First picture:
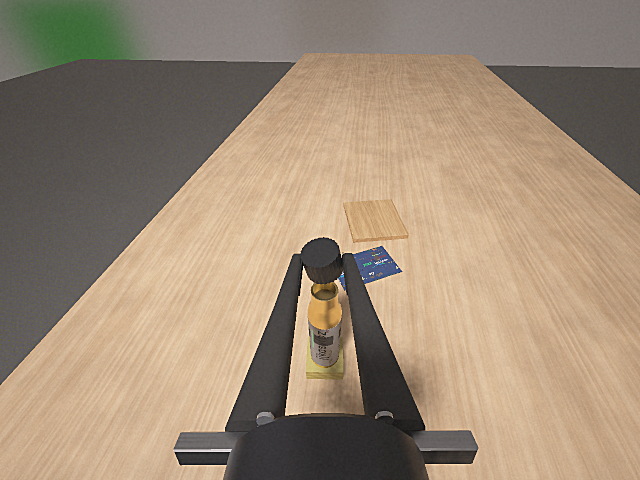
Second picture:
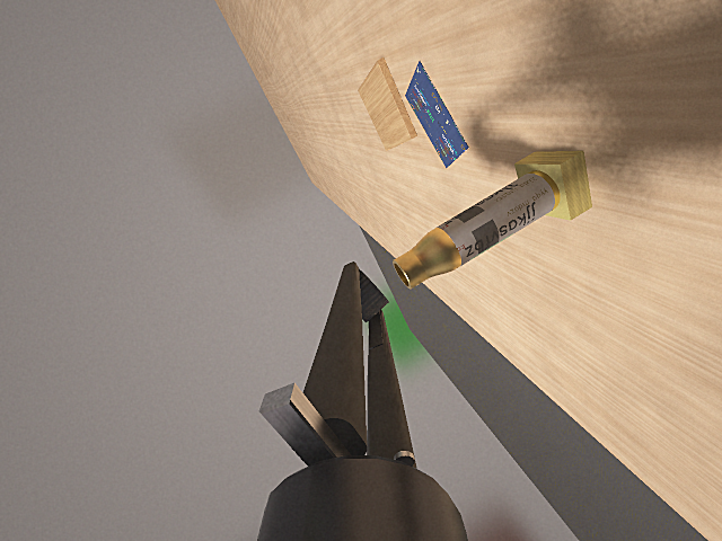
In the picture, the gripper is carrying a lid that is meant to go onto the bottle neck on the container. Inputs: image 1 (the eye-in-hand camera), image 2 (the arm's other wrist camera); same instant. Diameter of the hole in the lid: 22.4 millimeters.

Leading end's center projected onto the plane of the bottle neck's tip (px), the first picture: (324, 283)
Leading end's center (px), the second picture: (374, 285)
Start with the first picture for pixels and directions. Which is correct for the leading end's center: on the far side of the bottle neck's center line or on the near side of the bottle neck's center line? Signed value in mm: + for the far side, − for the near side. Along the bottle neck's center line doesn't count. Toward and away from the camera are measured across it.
5.3
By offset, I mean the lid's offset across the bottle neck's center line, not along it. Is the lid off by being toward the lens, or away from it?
Away from the lens, 5.3 mm.
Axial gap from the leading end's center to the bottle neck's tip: 17.3 mm
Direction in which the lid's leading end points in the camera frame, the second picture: [0.74, -0.67, 0.05]
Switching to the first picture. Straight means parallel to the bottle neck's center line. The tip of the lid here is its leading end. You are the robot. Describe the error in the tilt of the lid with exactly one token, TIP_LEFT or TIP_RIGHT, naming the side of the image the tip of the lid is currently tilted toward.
TIP_RIGHT
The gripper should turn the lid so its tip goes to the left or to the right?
So the tip goes to the left.
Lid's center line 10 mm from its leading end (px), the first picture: (322, 260)
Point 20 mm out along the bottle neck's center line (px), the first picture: (324, 272)
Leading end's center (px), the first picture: (324, 268)
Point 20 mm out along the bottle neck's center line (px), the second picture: (373, 291)
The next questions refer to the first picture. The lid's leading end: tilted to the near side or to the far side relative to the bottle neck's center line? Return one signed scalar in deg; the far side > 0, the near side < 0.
3
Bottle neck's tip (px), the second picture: (401, 274)
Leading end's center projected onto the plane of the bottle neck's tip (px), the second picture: (397, 271)
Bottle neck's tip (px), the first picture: (324, 289)
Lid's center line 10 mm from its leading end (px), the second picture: (362, 296)
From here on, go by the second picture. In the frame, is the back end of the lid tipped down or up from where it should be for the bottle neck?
down
